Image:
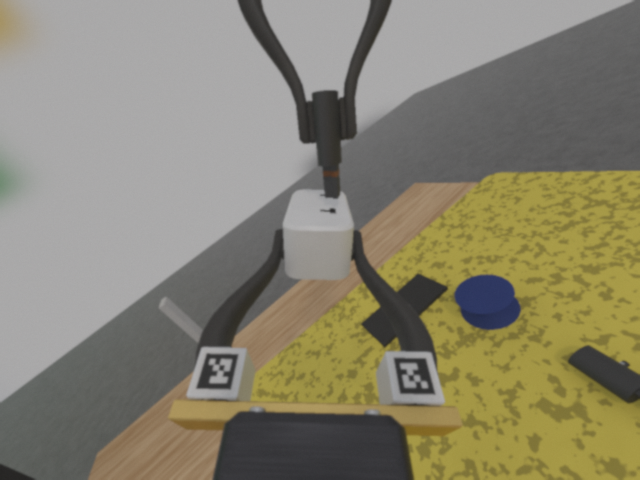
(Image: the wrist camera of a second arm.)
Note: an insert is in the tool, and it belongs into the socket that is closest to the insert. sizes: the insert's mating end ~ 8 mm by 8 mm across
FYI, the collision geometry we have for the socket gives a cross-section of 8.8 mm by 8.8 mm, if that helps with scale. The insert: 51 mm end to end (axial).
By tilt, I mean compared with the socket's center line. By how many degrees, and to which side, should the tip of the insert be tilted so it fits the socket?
6° to the left

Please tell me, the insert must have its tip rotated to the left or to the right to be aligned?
To the left.

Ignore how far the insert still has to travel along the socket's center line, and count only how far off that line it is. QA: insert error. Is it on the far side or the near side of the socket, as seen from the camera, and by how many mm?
Far side, 4.6 mm

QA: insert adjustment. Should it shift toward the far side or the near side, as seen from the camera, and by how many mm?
Near side, 4.6 mm

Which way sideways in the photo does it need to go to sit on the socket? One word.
left
